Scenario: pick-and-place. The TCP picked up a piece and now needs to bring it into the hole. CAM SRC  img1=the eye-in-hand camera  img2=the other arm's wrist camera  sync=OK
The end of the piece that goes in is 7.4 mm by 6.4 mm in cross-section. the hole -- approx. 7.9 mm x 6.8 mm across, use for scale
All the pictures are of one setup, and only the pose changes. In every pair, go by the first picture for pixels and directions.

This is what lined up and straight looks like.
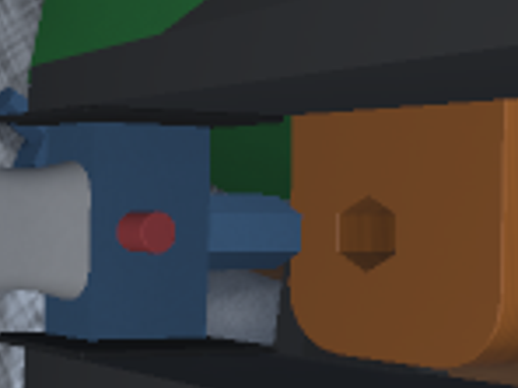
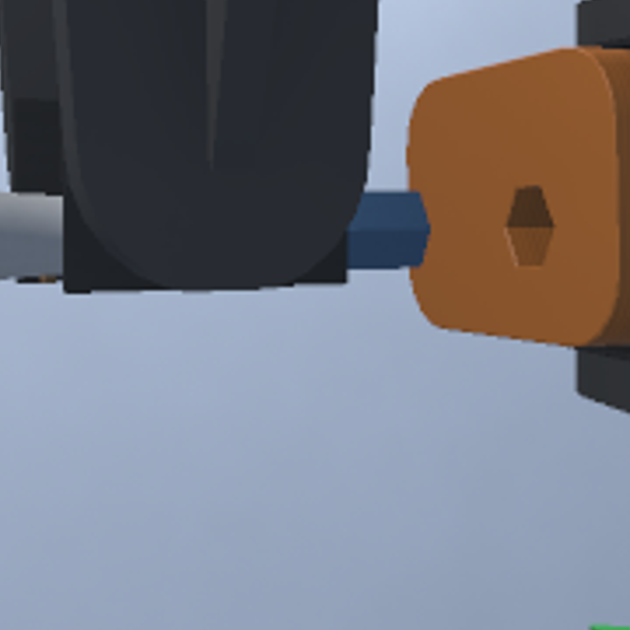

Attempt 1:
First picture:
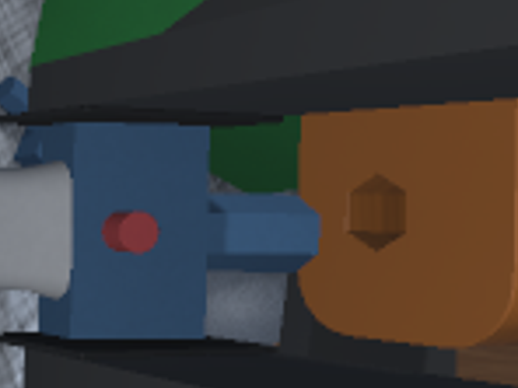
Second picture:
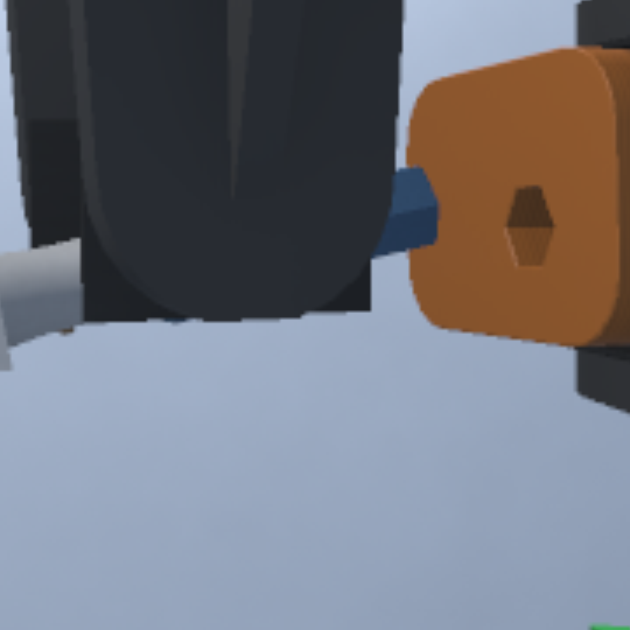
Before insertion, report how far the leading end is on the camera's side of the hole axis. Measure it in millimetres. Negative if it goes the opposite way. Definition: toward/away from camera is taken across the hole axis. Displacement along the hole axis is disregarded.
2.0
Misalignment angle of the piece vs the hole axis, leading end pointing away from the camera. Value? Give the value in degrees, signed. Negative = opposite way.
-11

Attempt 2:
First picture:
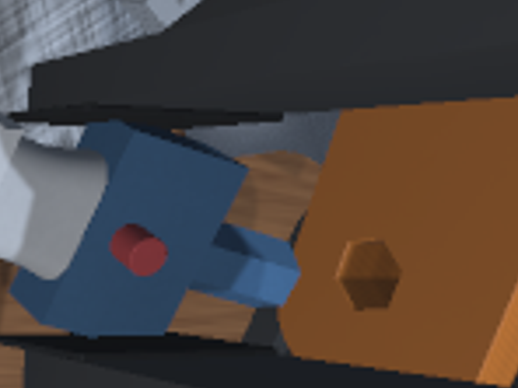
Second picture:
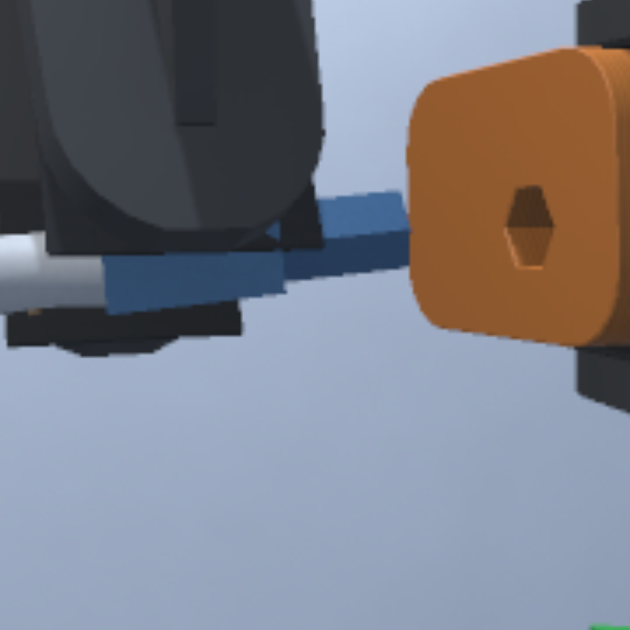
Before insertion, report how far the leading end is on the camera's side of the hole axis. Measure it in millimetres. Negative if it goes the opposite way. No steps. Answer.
0.1

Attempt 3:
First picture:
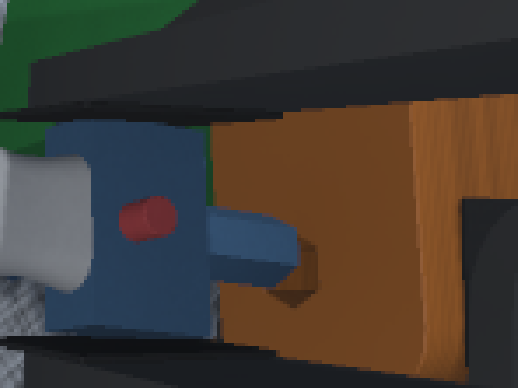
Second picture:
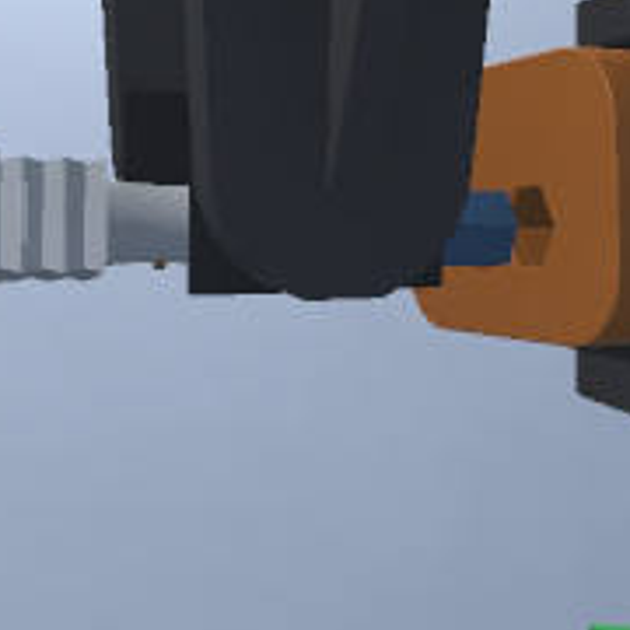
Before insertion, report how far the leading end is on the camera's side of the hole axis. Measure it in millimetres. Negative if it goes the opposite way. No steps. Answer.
-0.2
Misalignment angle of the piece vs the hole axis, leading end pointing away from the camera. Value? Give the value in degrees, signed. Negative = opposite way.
1
